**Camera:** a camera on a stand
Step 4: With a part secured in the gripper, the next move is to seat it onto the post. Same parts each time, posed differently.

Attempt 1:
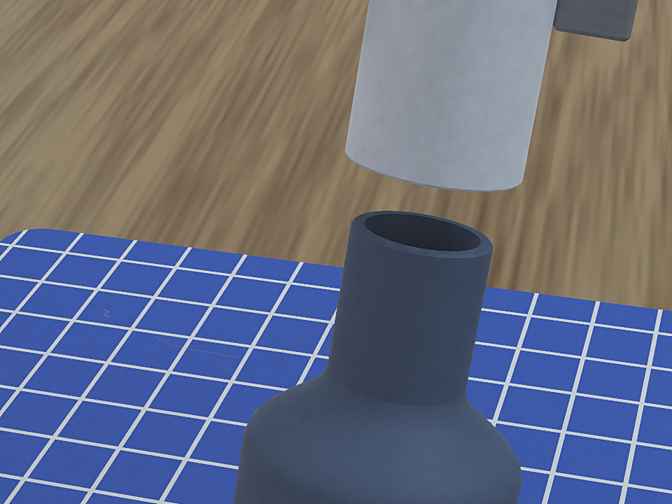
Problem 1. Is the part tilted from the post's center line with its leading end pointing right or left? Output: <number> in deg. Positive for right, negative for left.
0.0

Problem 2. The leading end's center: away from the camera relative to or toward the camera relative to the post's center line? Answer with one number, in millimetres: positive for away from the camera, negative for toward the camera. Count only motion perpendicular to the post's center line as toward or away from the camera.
0.1

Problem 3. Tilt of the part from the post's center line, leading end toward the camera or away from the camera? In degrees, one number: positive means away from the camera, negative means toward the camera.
0.0
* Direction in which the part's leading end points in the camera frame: [-0.15, 0.95, 0.29]

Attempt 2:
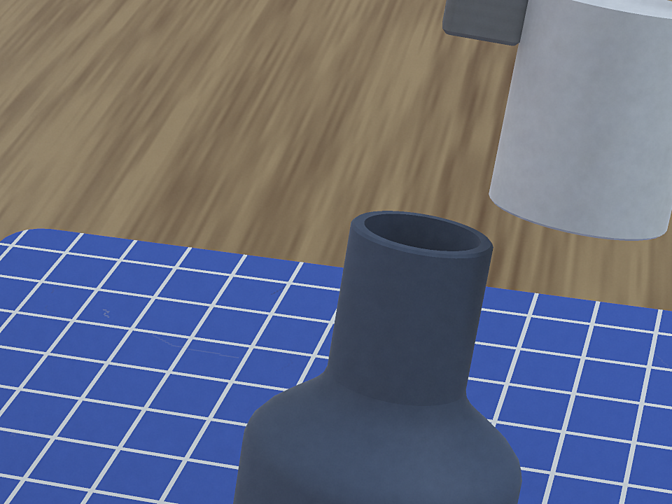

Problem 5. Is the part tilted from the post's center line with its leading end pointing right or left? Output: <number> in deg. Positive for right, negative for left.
-0.5

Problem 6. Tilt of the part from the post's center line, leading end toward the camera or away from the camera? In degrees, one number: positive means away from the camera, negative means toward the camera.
-0.3
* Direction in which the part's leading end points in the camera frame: [-0.16, 0.95, 0.28]
